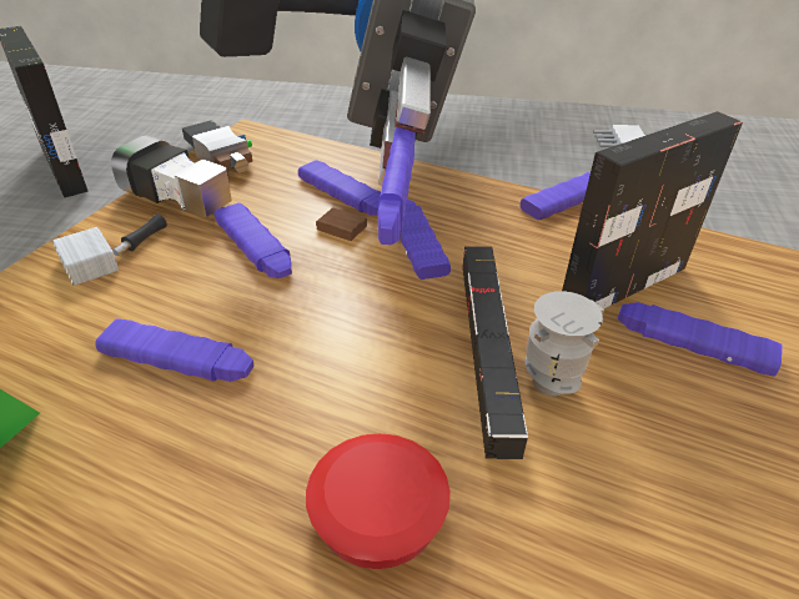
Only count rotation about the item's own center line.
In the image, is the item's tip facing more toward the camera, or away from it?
toward

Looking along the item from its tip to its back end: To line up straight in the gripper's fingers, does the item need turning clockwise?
yes

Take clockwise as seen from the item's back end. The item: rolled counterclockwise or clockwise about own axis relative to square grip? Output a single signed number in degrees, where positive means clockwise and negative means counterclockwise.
15

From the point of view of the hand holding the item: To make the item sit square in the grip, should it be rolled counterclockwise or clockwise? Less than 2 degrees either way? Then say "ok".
counterclockwise
